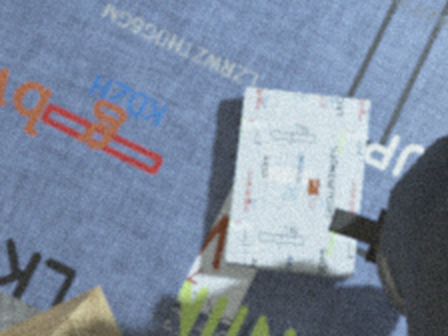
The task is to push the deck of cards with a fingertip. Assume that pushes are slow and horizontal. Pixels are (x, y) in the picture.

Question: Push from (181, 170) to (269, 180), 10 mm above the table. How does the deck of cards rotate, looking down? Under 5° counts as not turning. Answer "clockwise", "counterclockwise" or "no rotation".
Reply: no rotation
